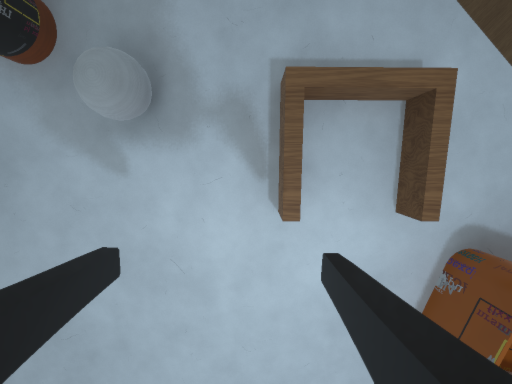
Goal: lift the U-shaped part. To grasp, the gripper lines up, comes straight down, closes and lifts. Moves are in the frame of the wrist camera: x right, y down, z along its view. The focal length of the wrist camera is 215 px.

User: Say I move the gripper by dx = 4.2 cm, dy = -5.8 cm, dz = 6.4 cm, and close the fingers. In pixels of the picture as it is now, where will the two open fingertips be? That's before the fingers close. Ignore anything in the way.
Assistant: (221, 164) and (349, 167)

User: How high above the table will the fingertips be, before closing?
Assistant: 2.7 cm

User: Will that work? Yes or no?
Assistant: Yes

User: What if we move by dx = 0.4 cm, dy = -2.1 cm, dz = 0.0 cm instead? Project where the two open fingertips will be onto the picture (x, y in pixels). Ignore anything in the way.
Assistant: (128, 220) and (330, 225)

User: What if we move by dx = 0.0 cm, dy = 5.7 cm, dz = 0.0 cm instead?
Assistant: (119, 371) and (321, 375)

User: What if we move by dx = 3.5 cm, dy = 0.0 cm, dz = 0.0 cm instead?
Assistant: (188, 261) and (390, 266)

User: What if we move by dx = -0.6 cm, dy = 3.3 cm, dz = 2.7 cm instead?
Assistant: (137, 299) and (299, 303)

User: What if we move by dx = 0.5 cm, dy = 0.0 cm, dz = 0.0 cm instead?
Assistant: (129, 261) and (330, 266)

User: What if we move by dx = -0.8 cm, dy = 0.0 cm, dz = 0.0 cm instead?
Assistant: (103, 262) and (305, 267)

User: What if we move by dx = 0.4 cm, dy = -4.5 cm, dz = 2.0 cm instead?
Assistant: (146, 176) and (317, 181)
